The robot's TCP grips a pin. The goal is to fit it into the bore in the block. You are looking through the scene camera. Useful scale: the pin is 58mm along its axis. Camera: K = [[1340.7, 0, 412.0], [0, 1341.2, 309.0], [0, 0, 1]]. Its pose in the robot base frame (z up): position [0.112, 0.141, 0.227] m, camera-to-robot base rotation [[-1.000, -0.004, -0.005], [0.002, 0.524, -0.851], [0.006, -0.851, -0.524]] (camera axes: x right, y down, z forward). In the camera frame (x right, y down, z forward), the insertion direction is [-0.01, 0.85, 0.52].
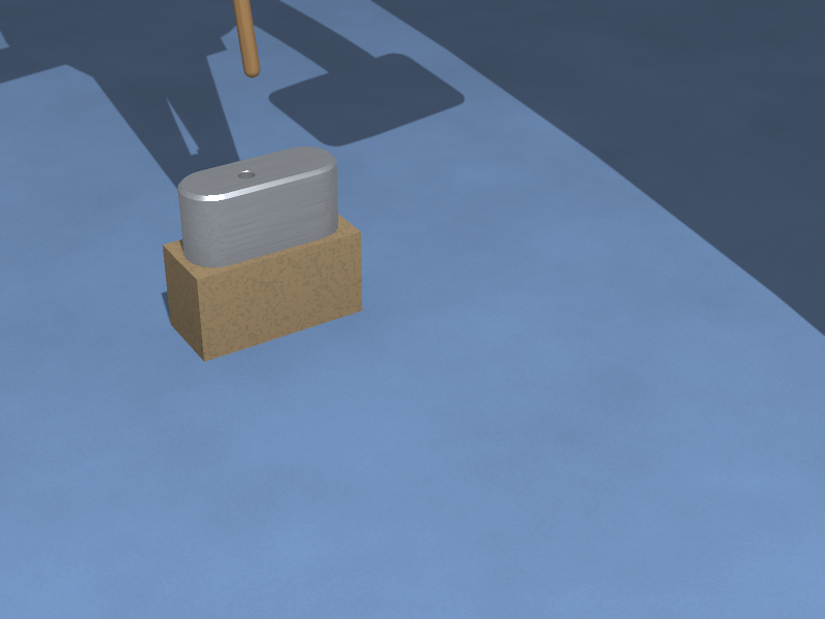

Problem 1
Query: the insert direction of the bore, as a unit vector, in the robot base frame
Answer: [0.00, 0.00, -1.00]

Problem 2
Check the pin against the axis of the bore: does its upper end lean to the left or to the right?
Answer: left

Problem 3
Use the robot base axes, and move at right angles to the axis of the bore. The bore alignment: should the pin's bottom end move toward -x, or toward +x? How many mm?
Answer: 3.2 mm +x

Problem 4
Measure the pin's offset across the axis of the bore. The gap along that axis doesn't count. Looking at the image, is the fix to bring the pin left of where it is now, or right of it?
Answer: The fix is to bring it left.

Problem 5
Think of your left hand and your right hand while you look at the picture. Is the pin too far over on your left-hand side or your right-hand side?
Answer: It's too far over on the right-hand side.

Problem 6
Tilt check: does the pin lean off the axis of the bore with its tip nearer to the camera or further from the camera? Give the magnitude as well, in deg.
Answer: 4 degrees nearer

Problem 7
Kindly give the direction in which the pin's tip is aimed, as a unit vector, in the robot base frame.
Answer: [-0.10, 0.06, -0.99]
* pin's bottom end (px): (253, 77)
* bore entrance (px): (246, 174)
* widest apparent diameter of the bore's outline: 17 px
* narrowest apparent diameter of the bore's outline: 7 px
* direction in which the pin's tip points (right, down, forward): [0.10, 0.88, 0.47]
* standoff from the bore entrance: 26.6 mm
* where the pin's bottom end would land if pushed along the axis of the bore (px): (259, 175)
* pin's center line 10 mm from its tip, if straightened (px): (250, 38)
